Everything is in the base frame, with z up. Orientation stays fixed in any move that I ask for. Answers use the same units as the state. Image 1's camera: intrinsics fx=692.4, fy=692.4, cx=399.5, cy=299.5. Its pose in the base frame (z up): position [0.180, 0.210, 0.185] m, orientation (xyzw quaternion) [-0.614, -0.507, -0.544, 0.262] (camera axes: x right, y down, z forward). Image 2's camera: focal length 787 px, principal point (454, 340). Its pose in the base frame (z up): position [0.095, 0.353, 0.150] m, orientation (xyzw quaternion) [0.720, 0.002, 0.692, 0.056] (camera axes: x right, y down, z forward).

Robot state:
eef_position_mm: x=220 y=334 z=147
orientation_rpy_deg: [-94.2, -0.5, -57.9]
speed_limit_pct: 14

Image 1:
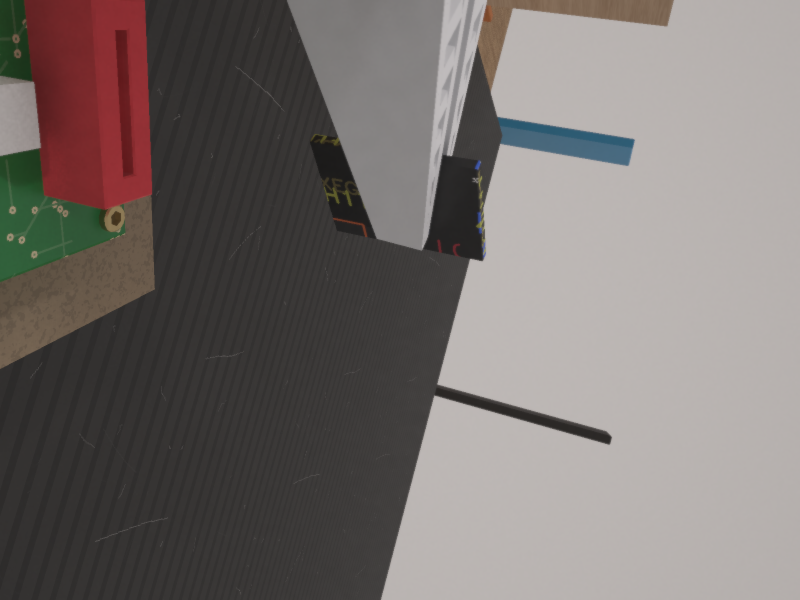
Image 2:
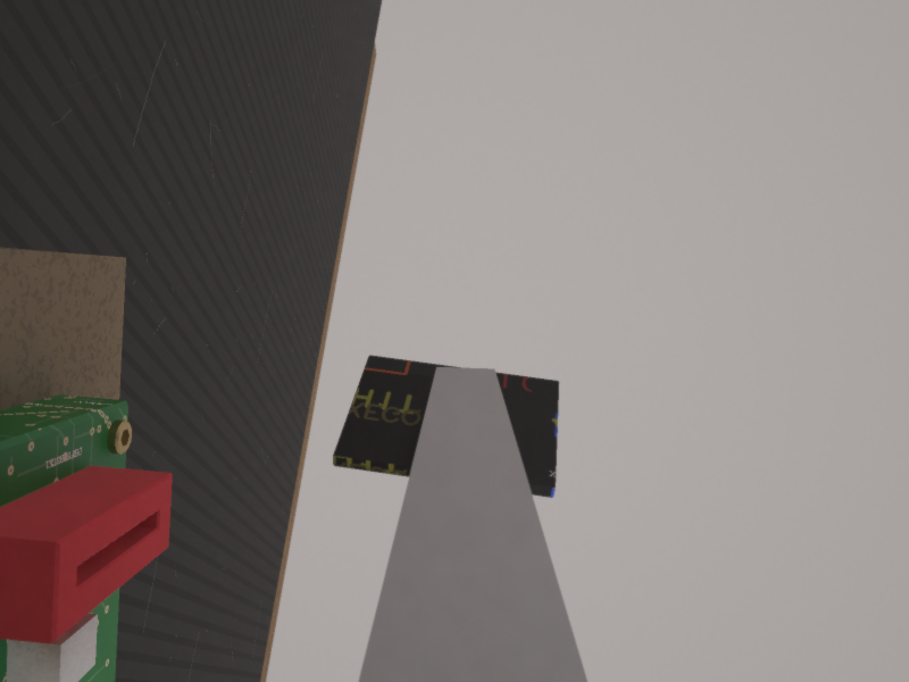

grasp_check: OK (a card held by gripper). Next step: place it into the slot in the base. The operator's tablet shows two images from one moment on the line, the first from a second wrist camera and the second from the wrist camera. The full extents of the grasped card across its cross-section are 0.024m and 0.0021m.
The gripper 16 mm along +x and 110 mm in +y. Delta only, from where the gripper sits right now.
x=16 y=110 z=0
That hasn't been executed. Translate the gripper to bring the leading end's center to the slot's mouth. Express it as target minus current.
x=-13 y=-21 z=-29
